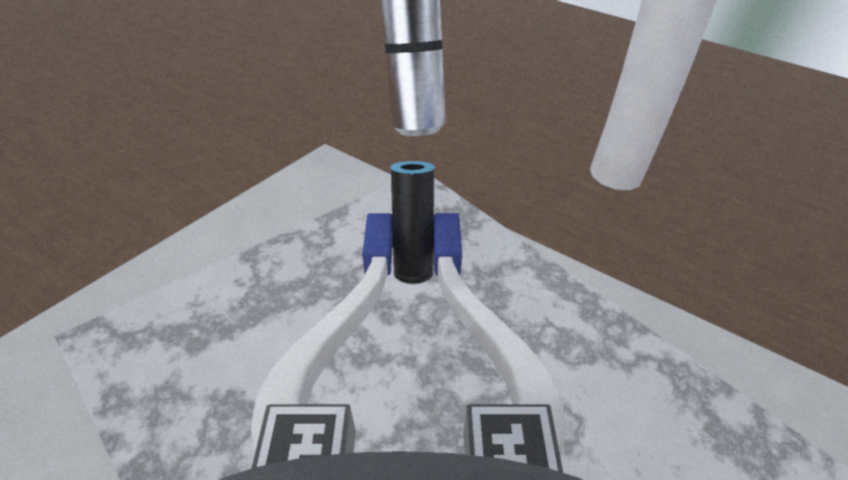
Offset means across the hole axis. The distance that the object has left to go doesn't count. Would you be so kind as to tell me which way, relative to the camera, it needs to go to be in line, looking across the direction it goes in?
Away from the camera
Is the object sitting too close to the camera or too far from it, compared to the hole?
Too close
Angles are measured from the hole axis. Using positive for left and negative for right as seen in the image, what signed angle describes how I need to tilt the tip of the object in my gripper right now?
4°
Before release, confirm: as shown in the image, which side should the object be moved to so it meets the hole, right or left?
Left
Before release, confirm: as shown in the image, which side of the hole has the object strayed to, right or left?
Right
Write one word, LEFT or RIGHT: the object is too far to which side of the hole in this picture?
RIGHT
